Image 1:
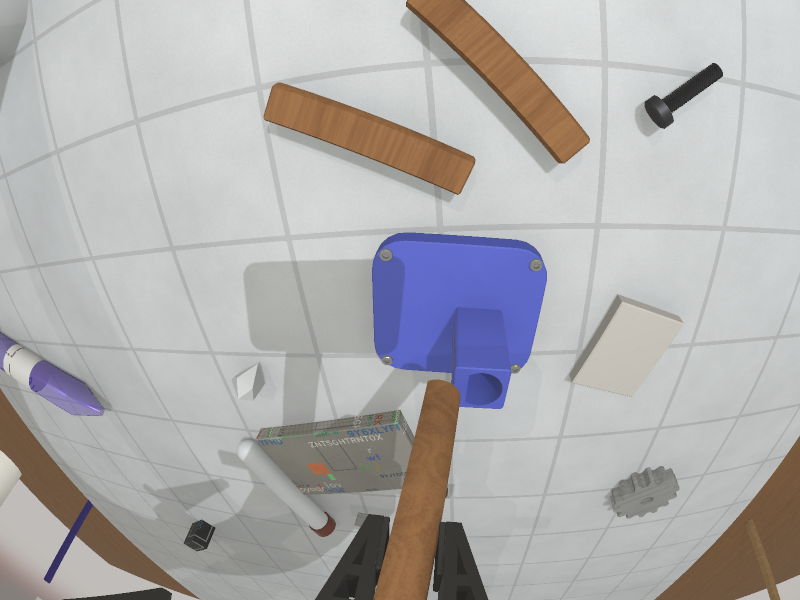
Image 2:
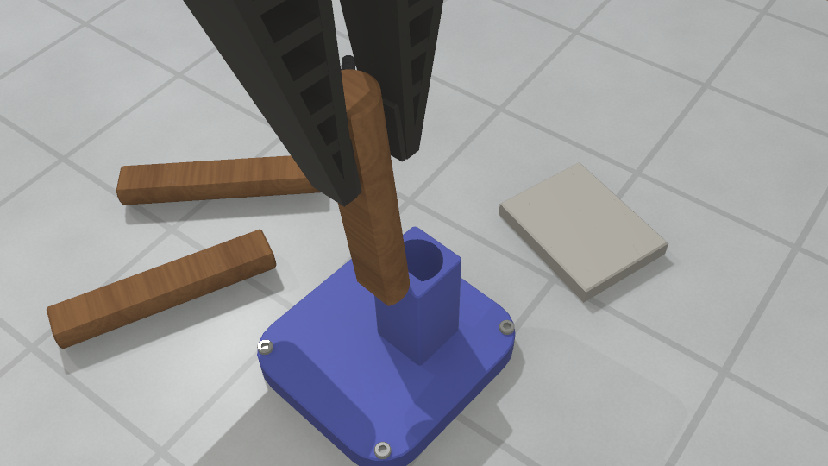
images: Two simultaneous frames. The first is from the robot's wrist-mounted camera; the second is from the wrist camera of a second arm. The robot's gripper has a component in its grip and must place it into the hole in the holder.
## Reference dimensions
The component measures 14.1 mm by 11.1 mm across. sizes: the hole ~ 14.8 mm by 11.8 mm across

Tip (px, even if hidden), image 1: [439, 394]
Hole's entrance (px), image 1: [480, 389]
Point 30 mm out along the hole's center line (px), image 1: [482, 463]
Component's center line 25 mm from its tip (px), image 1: [426, 454]
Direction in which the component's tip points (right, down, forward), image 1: [0.20, -0.52, 0.83]
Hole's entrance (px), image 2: [416, 260]
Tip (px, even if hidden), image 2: [383, 285]
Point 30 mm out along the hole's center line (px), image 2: [414, 185]
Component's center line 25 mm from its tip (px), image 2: [372, 230]
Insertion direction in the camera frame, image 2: [0.02, 0.64, 0.77]
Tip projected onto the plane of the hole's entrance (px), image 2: [383, 290]
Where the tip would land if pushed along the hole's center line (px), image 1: [439, 388]

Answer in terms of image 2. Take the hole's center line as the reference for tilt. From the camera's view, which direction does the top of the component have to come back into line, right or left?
Right

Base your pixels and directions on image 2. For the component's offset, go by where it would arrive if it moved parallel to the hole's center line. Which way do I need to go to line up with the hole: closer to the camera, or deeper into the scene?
Deeper into the scene.

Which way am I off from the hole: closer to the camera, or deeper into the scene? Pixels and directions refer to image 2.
Closer to the camera.

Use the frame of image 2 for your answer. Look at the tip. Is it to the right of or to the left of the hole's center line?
Left

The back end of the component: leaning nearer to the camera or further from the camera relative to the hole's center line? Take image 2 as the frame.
Nearer

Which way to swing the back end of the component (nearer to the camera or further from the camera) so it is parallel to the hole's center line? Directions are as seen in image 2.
Further

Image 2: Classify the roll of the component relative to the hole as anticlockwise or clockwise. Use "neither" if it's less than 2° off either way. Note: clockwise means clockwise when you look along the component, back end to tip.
neither

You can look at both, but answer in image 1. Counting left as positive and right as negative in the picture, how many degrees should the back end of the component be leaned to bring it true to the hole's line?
-5.3°

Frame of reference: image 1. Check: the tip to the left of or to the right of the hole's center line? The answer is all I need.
Left

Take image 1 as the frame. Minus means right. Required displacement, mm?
-13.4 mm
